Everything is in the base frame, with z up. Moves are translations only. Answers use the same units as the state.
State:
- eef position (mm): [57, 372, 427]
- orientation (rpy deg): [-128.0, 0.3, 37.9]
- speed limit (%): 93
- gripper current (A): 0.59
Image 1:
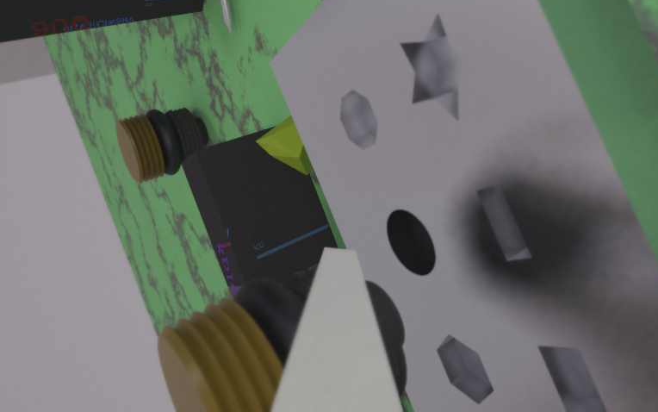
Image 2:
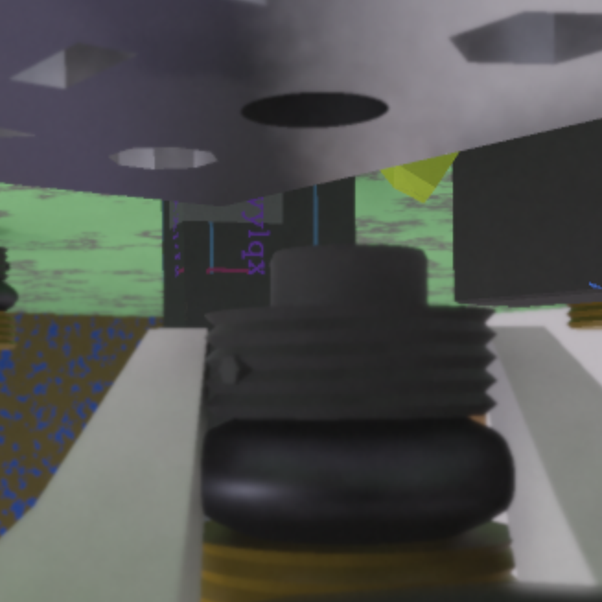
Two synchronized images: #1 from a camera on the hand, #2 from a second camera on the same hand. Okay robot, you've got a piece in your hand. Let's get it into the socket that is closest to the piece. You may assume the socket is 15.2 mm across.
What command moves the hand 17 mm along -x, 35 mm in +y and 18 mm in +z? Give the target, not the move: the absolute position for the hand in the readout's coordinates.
[40, 407, 445]
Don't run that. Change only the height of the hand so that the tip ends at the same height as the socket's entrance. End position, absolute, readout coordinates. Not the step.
[57, 372, 411]
